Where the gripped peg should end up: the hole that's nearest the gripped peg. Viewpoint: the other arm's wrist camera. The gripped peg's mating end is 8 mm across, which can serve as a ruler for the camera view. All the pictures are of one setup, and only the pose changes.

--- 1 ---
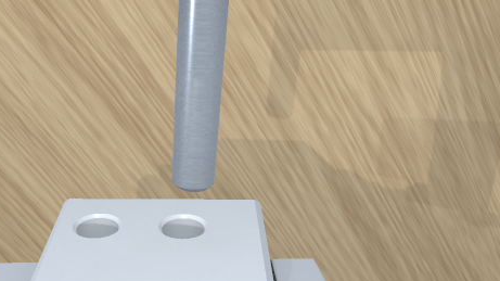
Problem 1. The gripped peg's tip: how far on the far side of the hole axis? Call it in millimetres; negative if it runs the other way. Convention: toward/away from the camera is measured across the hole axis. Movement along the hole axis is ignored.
-5

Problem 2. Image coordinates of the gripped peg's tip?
[192, 185]

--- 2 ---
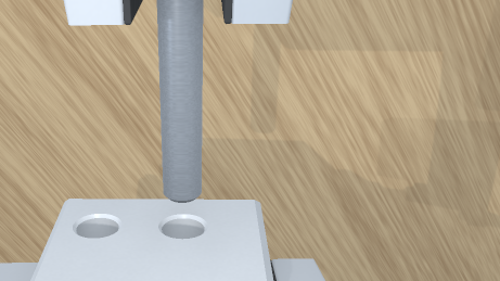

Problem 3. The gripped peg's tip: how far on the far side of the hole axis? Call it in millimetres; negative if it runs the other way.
4

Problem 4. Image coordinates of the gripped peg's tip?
[182, 196]

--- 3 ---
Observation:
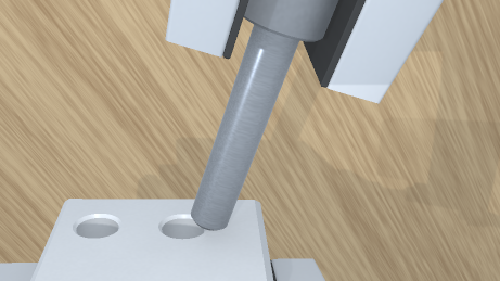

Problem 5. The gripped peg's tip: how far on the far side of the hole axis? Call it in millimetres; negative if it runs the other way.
0

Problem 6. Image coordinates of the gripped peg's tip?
[207, 221]

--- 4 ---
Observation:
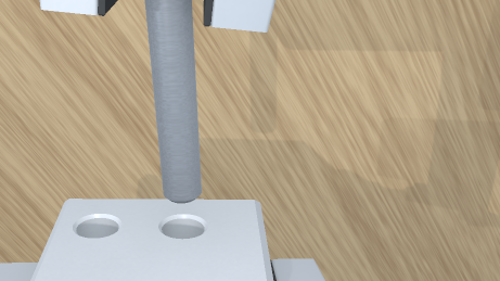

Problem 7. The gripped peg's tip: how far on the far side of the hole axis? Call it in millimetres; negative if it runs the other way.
4

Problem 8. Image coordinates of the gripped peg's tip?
[182, 196]

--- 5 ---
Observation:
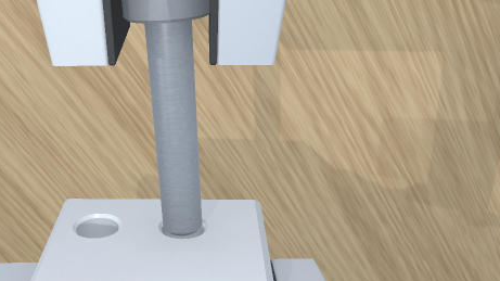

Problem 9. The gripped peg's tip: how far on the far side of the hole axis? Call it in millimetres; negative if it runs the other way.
-2

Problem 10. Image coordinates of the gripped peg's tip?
[182, 228]

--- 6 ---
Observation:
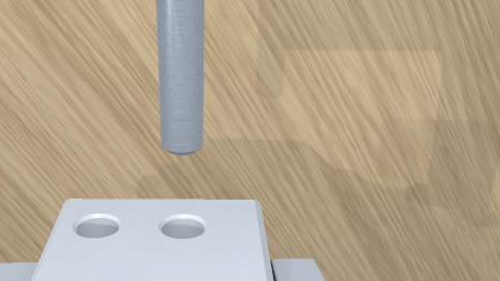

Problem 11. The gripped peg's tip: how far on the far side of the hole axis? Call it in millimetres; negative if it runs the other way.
0

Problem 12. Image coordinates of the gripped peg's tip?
[182, 149]

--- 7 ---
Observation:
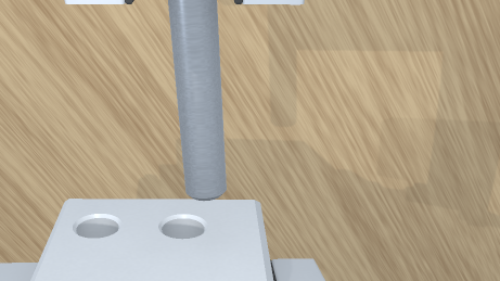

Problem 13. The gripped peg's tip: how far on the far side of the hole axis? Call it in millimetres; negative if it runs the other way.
-2

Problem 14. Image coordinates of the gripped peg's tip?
[206, 194]

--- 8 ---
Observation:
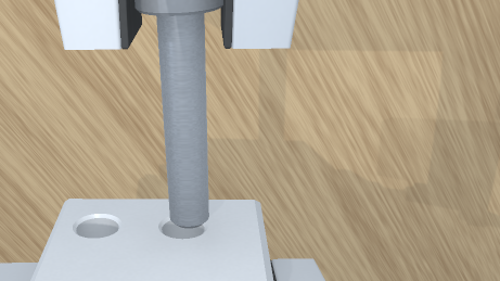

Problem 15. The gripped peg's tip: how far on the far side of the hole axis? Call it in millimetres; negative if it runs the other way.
-1

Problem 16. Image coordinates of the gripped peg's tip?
[189, 221]
